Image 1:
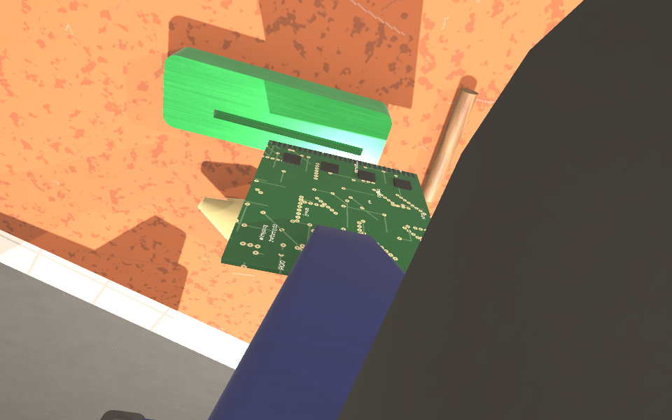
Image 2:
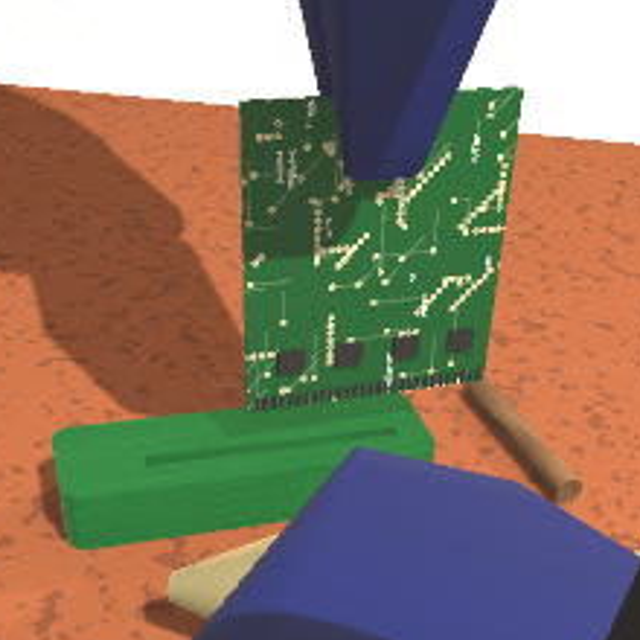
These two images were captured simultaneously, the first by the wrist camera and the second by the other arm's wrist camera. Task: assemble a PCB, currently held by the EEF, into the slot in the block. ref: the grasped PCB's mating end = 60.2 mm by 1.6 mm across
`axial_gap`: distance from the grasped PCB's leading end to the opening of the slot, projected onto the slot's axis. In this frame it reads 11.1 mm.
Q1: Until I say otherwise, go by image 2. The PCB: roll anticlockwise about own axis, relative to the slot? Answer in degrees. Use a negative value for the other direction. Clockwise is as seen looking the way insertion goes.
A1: 1.7

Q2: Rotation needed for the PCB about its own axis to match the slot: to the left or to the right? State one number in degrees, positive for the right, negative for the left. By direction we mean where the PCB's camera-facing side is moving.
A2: -1.7

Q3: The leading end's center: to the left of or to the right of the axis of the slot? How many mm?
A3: Right, 22.1 mm

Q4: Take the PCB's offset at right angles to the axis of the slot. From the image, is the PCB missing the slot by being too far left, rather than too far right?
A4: No

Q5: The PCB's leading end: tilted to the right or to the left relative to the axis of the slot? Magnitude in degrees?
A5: Right, 0.5°

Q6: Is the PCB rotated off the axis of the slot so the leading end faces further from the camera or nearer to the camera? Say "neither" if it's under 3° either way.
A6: neither

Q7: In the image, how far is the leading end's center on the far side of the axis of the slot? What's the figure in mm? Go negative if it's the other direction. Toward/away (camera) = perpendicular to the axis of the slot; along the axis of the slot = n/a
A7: 7.1

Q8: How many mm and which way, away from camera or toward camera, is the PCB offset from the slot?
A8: 7.1 mm away from the camera.

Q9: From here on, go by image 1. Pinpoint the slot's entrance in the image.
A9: [290, 133]

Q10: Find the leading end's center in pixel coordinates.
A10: [344, 158]

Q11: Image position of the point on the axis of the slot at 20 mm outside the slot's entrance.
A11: [284, 154]

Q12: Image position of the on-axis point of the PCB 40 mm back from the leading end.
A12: [344, 215]

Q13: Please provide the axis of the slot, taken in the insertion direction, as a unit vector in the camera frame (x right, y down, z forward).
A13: [0.00, -0.55, 0.83]

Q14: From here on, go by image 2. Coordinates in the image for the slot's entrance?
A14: [274, 445]

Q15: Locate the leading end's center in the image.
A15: [368, 395]

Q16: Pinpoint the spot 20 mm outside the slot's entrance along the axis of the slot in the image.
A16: [275, 373]

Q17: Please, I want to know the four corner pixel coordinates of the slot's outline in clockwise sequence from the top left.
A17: [143, 457], [393, 426], [398, 434], [145, 466]

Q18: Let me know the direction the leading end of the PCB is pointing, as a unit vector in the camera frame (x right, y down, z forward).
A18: [-0.06, 0.77, 0.64]

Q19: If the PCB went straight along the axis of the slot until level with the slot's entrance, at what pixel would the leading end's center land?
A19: [365, 434]

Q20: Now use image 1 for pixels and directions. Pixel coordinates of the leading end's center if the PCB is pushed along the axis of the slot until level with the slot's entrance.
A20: [344, 147]

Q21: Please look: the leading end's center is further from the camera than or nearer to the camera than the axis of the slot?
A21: Further
